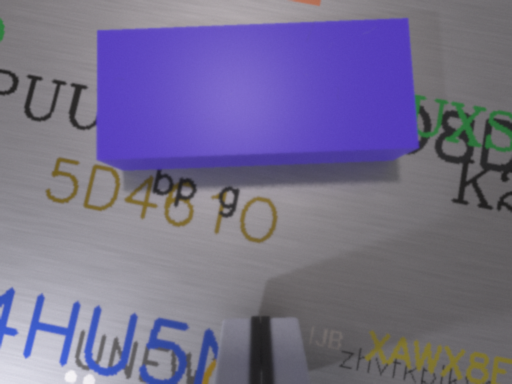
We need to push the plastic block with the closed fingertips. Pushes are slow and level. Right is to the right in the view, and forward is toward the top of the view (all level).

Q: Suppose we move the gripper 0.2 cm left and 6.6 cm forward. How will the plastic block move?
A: It slides along with almost no turn.

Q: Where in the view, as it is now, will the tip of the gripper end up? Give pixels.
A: (254, 116)

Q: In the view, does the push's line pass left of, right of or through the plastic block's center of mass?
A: Through it

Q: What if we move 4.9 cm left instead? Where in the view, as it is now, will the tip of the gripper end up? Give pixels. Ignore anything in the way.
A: (80, 351)
